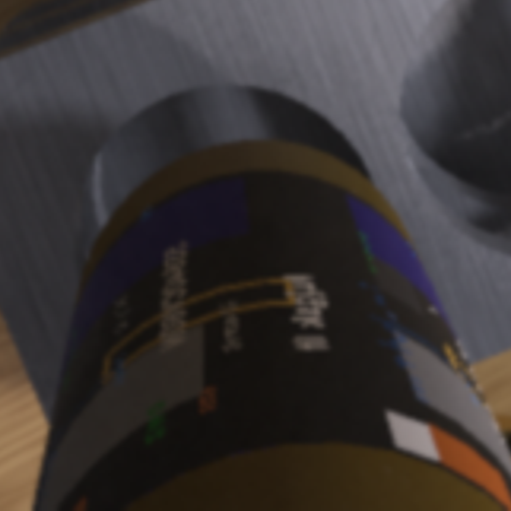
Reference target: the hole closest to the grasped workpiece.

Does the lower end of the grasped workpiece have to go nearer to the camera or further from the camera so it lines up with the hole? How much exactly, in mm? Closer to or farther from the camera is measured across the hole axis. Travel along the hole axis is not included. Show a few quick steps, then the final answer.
Leading end at (251, 309), hole at (228, 237)
Gap along the axis ≈ 25.8 mm
Pushed straight in, it lands at (257, 236)
Its miss has a component of 4.0 px nearer to the camera
Scale that way ≈ 5.13 px/mm
Offset = 4.0 / 5.13 = 0.8 mm
Answer: Further, 0.8 mm
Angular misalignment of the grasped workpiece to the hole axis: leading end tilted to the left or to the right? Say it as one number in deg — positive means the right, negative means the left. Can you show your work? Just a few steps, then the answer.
Leading end at (251, 309)
30 mm back along its center line: (263, 411)
If it were straight, that would be at (242, 423)
The difference has a component of 19.1 px to the right
At about 7.05 px/mm, that's 19.1 / 7.05 = 2.7 mm
Its back end leans asin(2.7 / 30) = 5° that way, so its leading end points to the left
Answer: -5
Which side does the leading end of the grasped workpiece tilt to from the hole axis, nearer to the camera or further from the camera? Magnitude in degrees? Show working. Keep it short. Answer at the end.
Leading end at (251, 309)
30 mm back along its center line: (263, 411)
If it were straight, that would be at (242, 423)
The difference has a component of 13.0 px nearer to the camera
At about 6.85 px/mm, that's 13.0 / 6.85 = 1.9 mm
Its back end leans asin(1.9 / 30) = 4° that way, so its leading end points further from the camera
Answer: Further, 4 degrees
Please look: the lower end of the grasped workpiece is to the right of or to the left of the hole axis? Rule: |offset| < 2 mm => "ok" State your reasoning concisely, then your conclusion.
Leading end at (251, 309), hole at (228, 237)
Gap along the axis ≈ 25.8 mm
Pushed straight in, it lands at (257, 236)
Its miss has a component of 28.7 px to the right
Scale that way ≈ 5.24 px/mm
Offset = 28.7 / 5.24 = 5.5 mm
Answer: Right
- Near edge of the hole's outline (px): (244, 85)
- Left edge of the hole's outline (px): (73, 221)
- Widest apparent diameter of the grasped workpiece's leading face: 331 px
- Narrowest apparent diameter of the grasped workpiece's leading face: 313 px
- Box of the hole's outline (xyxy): [73, 84, 383, 388]
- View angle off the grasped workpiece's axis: 26 degrees
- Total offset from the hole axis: 5.5 mm
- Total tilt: 6 degrees
